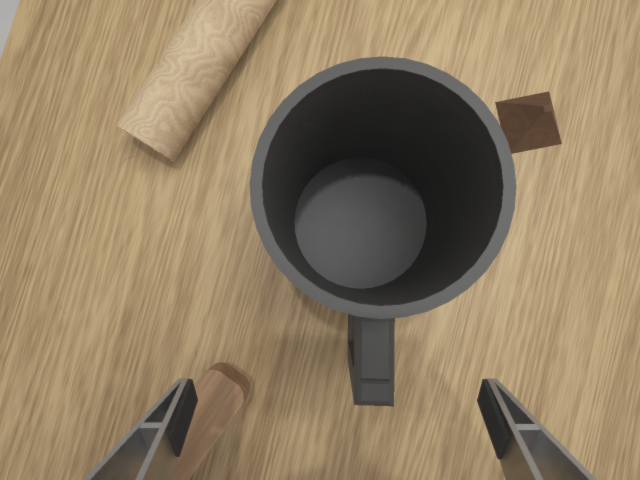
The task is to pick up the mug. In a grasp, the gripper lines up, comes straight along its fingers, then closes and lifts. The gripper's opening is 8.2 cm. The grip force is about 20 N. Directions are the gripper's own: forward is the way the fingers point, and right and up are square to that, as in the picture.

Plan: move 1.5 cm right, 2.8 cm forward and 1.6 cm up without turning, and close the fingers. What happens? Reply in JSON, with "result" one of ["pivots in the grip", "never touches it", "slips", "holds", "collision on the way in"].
{"result": "holds"}

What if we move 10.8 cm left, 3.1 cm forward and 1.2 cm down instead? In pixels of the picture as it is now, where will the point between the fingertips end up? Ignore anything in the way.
(49, 342)

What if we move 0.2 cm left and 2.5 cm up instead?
(325, 325)

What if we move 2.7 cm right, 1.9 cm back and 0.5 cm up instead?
(448, 443)

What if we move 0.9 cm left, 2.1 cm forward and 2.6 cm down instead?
(310, 388)

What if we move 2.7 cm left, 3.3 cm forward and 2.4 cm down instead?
(266, 359)

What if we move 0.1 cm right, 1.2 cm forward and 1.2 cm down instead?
(337, 384)

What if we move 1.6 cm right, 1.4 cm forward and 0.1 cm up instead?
(385, 350)

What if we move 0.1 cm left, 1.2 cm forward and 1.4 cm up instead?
(332, 324)
